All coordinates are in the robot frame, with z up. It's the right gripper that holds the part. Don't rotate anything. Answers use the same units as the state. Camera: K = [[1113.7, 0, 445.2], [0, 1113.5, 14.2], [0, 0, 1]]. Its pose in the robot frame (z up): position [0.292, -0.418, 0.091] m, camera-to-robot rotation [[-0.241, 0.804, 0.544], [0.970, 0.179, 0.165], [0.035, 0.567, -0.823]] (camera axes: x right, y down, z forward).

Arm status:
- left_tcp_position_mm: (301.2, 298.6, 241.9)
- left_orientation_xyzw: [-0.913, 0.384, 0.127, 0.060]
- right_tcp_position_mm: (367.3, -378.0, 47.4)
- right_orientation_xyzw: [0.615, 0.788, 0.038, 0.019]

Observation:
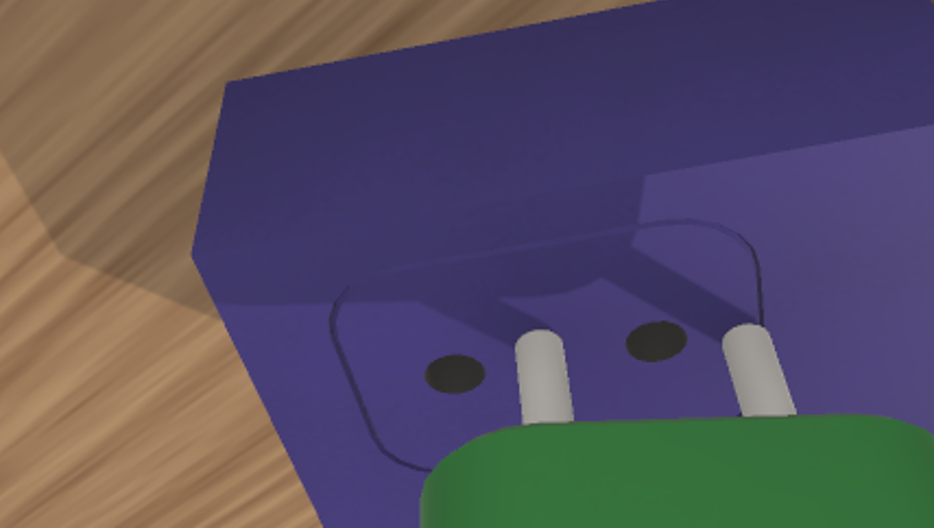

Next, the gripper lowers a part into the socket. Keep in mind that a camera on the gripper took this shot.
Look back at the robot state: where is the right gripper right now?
(367.3, -378.0, 47.4)
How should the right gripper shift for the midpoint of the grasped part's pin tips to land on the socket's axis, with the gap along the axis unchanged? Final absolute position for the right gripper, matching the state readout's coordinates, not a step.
(371.8, -385.0, 47.4)
